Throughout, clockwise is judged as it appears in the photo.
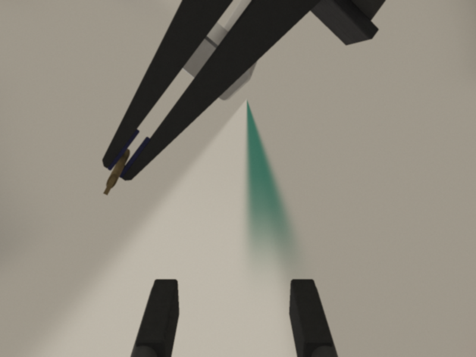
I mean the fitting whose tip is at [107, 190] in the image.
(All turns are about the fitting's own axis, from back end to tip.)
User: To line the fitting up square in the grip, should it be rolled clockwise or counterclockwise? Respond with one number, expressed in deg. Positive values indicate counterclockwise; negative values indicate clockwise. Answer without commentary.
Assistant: -9

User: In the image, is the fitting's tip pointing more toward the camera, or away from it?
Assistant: Toward
